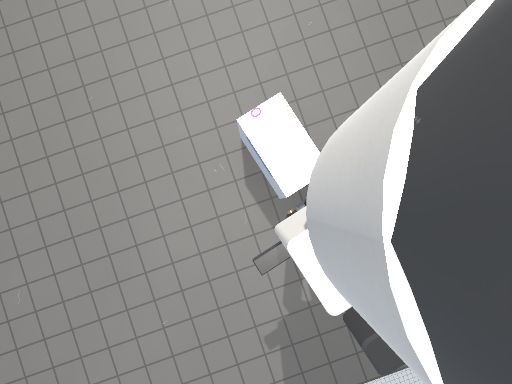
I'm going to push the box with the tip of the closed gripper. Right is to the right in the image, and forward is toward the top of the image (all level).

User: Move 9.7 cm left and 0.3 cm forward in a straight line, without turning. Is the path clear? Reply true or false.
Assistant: false
